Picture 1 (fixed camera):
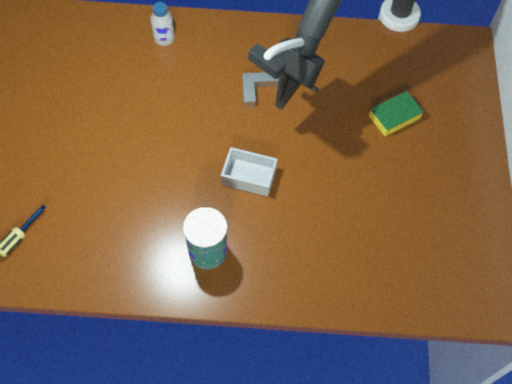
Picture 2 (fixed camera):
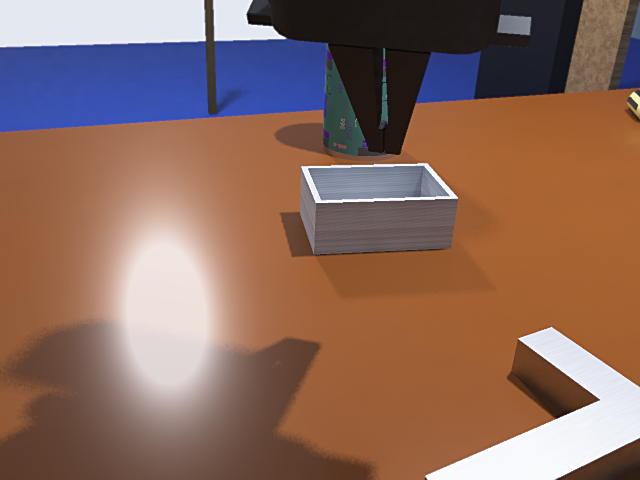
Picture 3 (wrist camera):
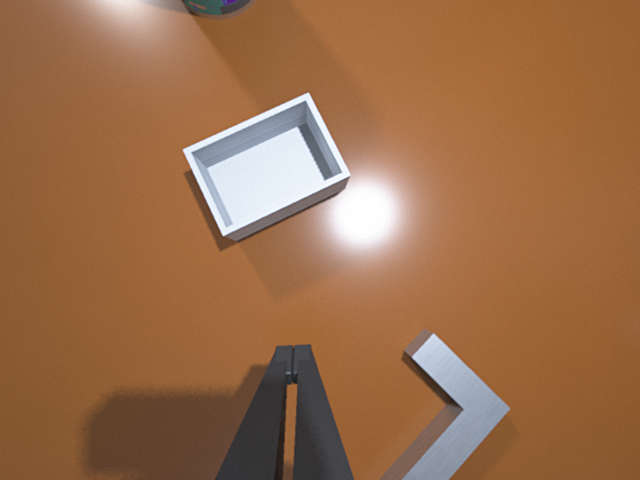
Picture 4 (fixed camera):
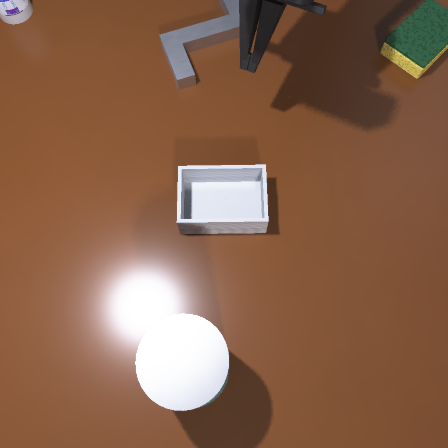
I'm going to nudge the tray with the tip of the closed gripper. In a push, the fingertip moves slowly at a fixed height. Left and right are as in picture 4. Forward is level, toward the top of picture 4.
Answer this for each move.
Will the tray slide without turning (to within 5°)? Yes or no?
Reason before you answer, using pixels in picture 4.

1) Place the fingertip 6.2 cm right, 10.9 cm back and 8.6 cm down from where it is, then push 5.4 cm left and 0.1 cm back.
Center of mass: [222, 201]
Path: [302, 201] to [253, 202]
Looking along the push, its line passes 0.1 cm left of the center of mass.
That leaves almost no lever to turn it.
Answer: Yes
